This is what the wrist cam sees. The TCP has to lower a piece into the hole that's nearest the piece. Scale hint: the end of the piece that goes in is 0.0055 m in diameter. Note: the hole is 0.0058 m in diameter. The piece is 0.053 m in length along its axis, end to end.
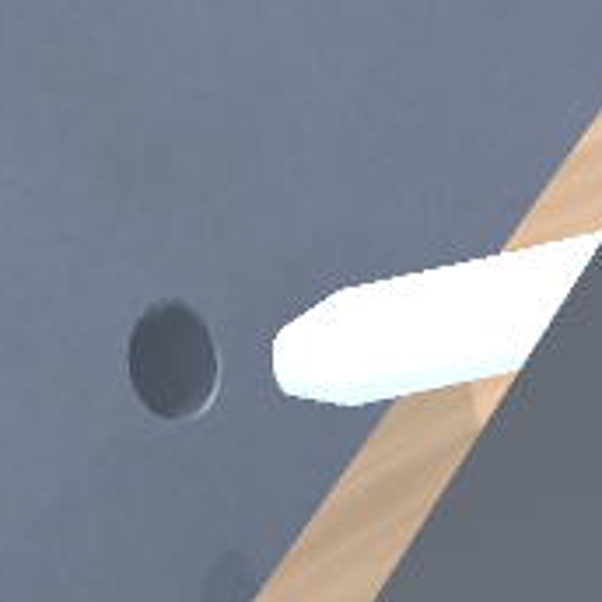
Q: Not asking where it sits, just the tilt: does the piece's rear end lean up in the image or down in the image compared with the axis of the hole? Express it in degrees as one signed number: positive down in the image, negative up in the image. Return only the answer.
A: 10
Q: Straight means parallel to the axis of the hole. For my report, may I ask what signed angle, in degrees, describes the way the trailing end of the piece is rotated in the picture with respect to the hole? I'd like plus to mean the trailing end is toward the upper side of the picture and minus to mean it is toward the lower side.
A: -10°
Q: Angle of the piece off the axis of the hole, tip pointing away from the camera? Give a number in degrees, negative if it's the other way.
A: -17
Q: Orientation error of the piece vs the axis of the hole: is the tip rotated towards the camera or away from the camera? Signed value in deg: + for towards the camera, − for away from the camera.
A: 17
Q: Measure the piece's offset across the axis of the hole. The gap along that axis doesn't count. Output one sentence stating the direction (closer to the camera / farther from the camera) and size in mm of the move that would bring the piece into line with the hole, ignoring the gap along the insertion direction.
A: Move it 1.3 mm closer to the camera.
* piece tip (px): (288, 360)
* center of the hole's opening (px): (176, 360)
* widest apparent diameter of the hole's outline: 117 px
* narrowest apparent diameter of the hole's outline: 87 px
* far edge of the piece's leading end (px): (302, 352)
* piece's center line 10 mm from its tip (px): (471, 320)
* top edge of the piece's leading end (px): (284, 327)
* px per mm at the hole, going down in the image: 20.1
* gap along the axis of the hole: 5.9 mm
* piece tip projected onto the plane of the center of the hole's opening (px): (206, 396)
